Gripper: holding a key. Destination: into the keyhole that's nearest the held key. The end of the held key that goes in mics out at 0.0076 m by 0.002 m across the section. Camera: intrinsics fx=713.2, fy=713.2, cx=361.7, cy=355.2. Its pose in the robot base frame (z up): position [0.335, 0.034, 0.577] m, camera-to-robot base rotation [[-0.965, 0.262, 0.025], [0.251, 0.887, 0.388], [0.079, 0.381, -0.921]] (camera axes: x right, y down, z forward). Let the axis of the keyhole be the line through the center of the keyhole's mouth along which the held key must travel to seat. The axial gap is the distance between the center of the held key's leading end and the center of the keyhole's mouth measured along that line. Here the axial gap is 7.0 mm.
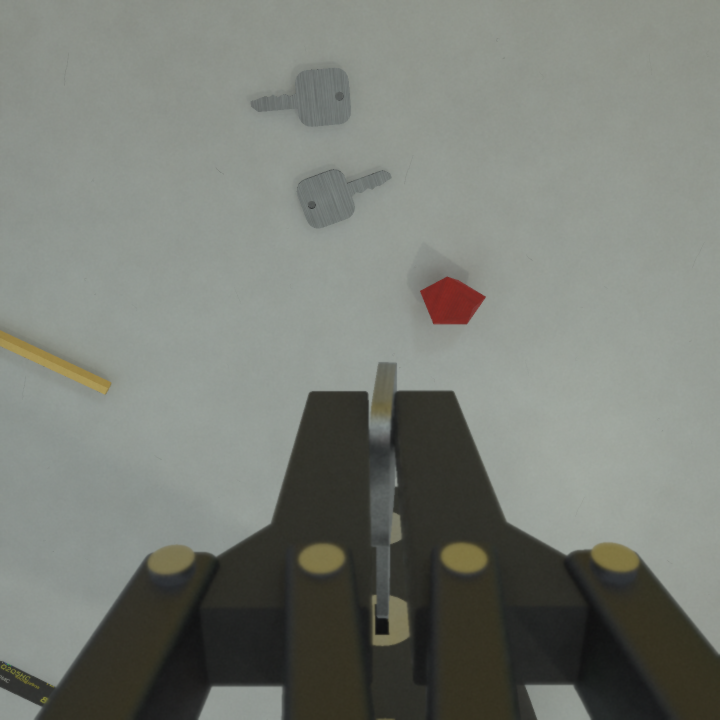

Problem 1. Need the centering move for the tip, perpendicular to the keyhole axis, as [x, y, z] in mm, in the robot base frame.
[-0.4, 0.1, -6.1]
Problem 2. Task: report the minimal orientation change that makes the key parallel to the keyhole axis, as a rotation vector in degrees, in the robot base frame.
[0, 0, 0]
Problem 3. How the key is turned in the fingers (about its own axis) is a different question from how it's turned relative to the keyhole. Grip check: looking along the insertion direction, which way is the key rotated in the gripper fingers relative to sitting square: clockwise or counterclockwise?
Clockwise
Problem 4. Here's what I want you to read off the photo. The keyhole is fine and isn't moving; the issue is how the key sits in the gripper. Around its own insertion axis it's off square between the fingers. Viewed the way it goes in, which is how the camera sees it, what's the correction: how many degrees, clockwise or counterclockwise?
5 degrees counterclockwise
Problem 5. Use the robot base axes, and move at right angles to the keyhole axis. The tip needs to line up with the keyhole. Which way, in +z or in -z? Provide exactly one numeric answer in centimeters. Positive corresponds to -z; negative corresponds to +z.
0.61
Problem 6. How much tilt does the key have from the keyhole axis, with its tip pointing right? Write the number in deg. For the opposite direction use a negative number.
0
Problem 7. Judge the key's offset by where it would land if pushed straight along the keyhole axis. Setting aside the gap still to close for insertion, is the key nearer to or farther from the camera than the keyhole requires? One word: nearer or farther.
nearer
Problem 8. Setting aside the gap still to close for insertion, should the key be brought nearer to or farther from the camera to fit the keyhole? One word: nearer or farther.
farther
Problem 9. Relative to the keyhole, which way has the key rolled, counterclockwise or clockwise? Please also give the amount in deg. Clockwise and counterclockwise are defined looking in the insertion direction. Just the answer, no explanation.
5° clockwise
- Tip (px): x=383, y=613
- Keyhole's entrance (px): x=381, y=619
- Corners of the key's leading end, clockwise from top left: x=378, y=608, x=389, y=609, x=388, y=618, x=377, y=617
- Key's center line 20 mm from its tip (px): x=383, y=521
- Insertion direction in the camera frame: [0.01, 0.92, 0.39]
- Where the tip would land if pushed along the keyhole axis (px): x=383, y=643
